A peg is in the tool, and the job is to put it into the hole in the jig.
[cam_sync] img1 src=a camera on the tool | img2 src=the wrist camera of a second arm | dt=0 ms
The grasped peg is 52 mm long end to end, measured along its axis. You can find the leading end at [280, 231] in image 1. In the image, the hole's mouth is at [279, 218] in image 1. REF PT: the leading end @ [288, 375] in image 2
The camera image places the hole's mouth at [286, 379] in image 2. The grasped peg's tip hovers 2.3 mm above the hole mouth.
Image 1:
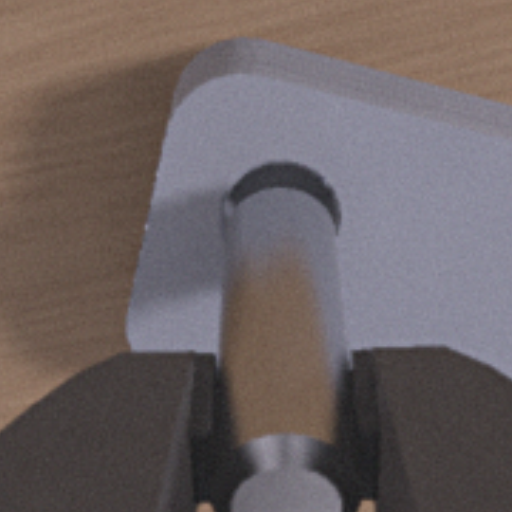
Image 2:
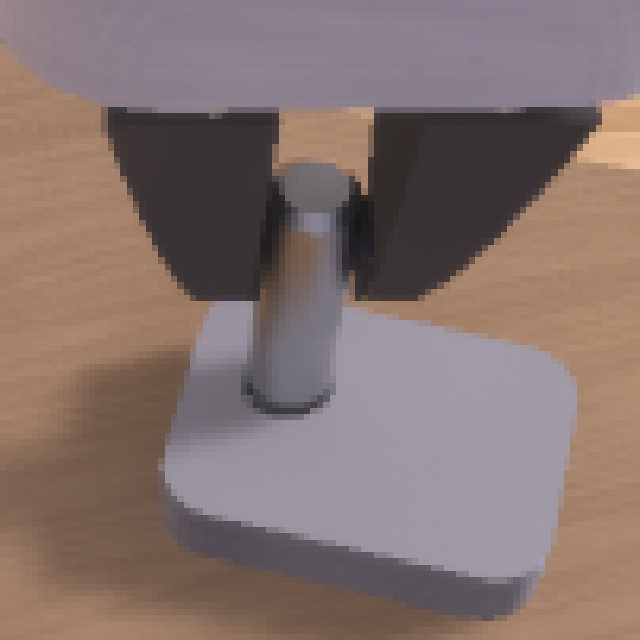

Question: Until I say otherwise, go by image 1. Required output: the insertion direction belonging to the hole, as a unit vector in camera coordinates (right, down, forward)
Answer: [-0.01, -0.58, 0.81]

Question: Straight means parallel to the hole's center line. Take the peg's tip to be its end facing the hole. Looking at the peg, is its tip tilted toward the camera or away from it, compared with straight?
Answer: toward

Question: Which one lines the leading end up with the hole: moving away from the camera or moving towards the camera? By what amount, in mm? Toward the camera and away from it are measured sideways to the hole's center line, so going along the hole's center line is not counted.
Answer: towards, 0.7 mm

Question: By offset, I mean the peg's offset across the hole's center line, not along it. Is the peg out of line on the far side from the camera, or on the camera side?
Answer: On the far side from the camera, 0.7 mm.

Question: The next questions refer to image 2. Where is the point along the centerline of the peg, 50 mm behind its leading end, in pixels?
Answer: [314, 193]

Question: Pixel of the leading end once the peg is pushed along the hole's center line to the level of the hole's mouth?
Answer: [287, 383]

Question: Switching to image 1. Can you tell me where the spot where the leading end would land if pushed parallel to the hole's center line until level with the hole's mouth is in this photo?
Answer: [279, 223]

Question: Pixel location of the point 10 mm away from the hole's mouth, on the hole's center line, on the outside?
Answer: [280, 255]

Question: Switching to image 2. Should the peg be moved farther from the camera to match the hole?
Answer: Yes
